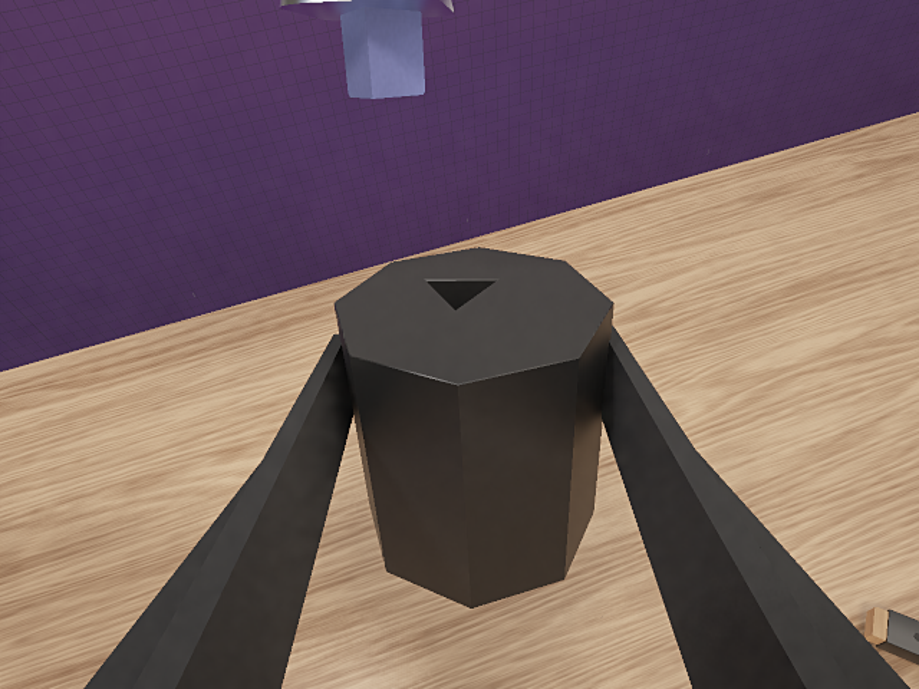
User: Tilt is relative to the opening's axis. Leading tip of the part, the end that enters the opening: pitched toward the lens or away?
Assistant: Toward the lens

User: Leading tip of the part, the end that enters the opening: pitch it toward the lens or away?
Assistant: Away

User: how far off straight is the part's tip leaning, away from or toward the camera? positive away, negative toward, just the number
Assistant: -8°

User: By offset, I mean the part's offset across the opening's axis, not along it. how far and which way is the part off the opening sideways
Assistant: 9.2 mm left

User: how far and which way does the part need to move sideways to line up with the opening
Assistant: 9.2 mm right

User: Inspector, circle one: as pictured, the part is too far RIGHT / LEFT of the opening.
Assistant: Left
